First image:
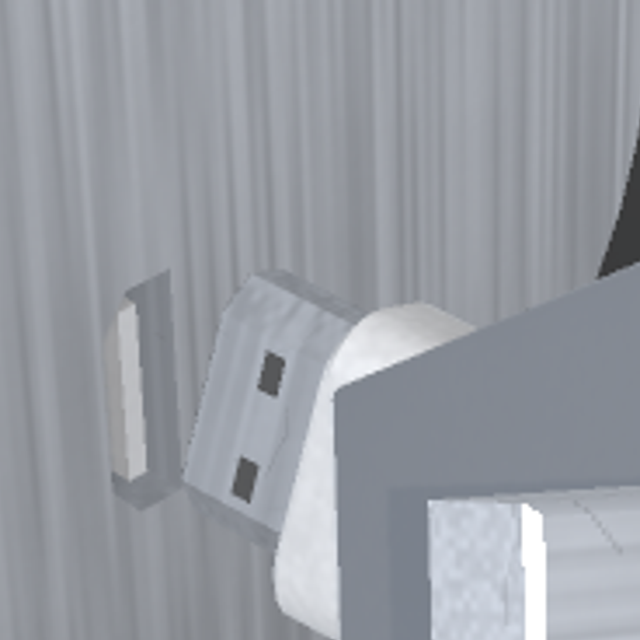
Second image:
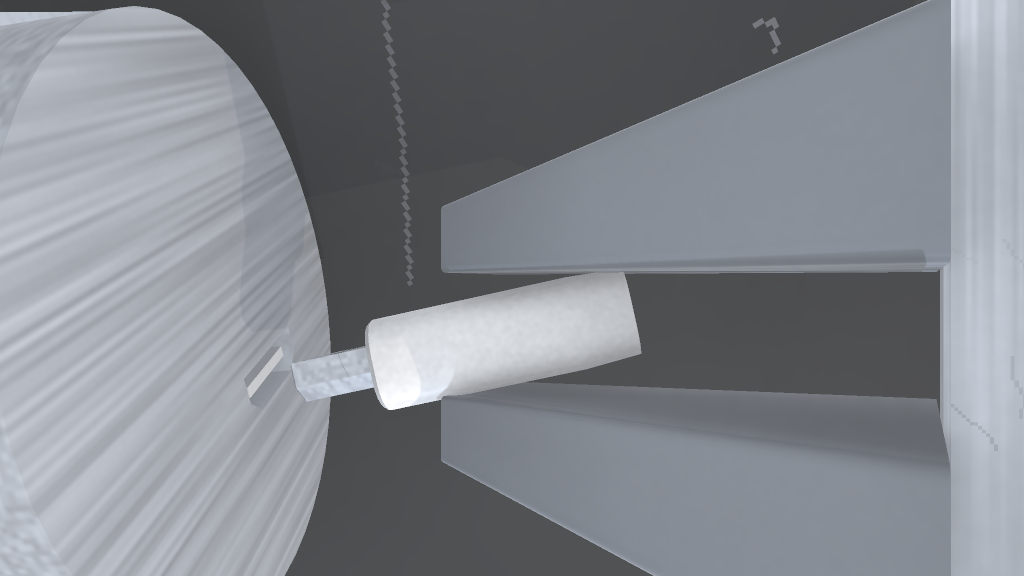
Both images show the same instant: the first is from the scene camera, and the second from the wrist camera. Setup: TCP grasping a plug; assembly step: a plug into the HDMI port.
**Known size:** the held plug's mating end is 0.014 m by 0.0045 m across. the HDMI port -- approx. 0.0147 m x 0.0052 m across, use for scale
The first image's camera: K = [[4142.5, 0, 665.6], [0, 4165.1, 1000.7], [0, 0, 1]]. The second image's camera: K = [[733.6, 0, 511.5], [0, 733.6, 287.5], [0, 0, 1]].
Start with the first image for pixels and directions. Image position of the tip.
(224, 390)
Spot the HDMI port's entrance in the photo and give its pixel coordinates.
(142, 399)
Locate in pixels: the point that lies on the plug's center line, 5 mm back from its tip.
(293, 427)
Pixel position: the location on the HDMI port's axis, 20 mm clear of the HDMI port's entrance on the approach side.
(394, 548)
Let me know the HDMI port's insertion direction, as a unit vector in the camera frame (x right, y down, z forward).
[-0.74, -0.47, 0.48]
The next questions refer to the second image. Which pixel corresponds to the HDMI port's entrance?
(272, 369)
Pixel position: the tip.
(316, 376)
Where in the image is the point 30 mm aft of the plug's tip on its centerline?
(566, 323)
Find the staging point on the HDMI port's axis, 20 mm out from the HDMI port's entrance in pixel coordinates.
(432, 353)
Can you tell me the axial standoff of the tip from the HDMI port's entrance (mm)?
6.7 mm
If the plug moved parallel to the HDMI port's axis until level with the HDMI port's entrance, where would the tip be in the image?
(261, 382)
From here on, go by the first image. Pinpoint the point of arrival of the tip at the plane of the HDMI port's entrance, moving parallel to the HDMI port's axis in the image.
(141, 342)
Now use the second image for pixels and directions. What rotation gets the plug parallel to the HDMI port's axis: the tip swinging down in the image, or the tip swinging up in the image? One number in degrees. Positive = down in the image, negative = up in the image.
-6
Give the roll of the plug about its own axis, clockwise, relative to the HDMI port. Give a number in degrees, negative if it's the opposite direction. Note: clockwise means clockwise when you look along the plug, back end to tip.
21
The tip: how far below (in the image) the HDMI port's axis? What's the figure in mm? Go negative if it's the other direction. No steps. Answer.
1.4
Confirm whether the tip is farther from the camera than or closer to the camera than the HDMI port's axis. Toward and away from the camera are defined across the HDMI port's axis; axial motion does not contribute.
closer
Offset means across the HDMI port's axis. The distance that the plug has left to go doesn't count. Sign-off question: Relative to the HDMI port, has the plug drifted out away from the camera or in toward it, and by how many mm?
In toward the camera, 3.4 mm
